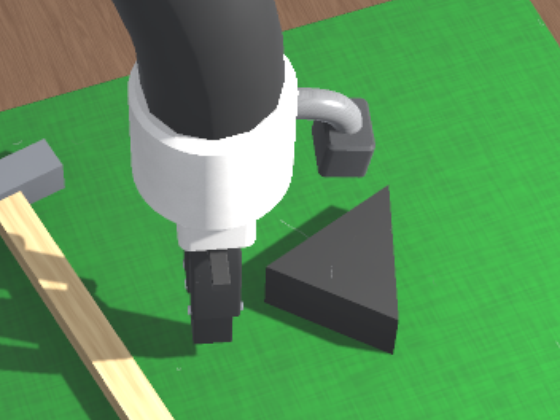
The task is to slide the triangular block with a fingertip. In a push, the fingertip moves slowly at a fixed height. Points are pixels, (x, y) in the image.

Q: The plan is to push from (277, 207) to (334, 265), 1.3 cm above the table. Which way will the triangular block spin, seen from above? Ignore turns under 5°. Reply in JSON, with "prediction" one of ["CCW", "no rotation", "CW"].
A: {"prediction": "no rotation"}
